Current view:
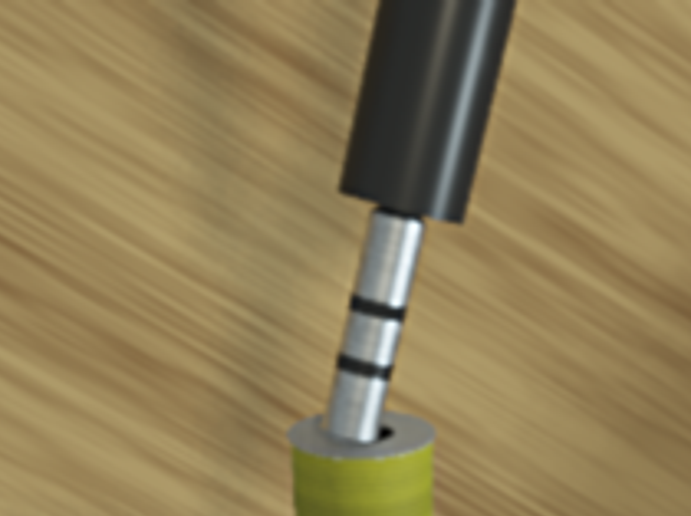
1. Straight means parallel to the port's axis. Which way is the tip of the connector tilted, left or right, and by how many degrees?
Left, 14.5 degrees

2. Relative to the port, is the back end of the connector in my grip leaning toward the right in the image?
Yes

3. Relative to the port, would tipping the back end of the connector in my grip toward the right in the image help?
No

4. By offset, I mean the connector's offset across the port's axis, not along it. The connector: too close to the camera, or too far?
Too close

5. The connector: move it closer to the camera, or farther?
Farther

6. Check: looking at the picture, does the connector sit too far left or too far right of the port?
Too far left

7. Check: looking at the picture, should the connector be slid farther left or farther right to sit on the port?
Farther right

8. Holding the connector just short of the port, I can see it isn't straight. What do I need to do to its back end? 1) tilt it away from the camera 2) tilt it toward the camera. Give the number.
2

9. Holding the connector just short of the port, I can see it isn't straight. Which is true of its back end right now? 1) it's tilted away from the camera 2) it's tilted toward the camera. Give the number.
1
